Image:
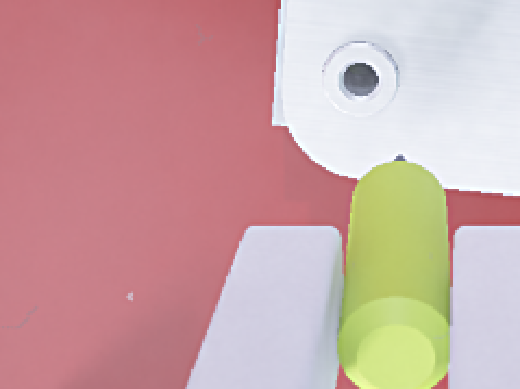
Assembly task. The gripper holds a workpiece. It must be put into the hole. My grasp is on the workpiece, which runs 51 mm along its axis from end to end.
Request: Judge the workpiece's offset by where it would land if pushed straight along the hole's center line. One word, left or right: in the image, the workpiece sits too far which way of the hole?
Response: right

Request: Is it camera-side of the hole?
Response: No.

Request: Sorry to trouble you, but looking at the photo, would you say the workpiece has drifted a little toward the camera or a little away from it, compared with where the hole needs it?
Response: away
